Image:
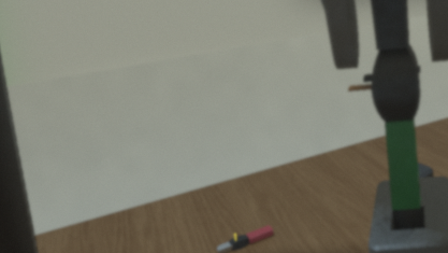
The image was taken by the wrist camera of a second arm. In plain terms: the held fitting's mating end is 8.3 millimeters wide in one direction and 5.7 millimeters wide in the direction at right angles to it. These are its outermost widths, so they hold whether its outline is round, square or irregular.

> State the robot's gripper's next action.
It's lined up and straight, so slide it straight in.
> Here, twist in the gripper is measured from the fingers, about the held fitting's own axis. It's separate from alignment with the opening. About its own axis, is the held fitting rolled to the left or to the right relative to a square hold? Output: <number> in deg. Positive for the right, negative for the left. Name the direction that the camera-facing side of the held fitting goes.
-1
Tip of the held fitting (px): (406, 200)
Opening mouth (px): (407, 217)
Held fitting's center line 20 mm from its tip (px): (398, 104)
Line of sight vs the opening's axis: 63 degrees
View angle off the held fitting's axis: 65 degrees
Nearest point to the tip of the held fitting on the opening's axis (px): (406, 200)
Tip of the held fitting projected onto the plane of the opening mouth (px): (408, 218)
